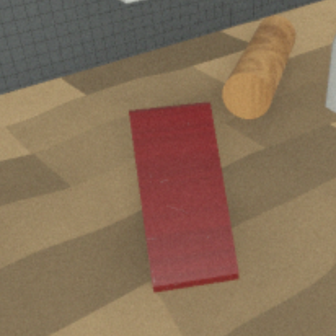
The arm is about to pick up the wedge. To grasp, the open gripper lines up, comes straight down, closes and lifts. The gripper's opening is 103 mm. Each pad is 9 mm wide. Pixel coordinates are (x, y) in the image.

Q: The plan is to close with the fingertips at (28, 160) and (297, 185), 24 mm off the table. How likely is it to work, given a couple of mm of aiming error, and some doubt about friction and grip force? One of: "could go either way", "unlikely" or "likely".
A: likely
